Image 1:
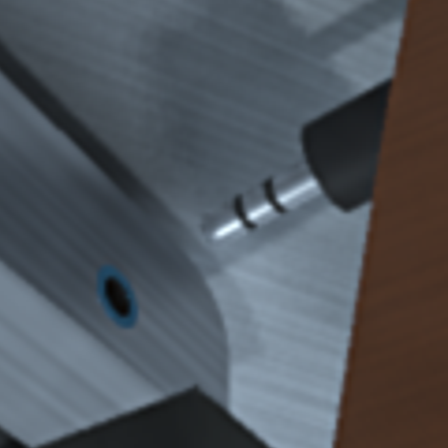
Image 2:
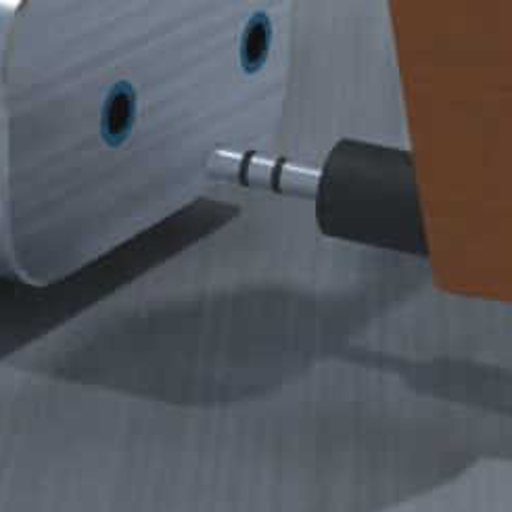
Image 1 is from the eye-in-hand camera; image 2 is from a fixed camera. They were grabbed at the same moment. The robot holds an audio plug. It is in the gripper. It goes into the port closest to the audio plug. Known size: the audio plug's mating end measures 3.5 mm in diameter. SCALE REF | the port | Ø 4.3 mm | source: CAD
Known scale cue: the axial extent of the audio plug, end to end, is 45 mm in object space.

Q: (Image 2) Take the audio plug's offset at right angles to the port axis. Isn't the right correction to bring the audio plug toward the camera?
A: Yes

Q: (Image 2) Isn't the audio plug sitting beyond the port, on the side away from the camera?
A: Yes

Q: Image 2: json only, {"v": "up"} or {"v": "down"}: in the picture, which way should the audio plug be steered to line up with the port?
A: {"v": "up"}

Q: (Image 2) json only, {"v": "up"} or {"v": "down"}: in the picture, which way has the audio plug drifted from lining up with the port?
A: {"v": "down"}

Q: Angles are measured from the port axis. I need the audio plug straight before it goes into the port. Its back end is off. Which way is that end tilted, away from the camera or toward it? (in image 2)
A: Away from the camera.

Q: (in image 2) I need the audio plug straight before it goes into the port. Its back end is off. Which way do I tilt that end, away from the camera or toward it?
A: Toward the camera.
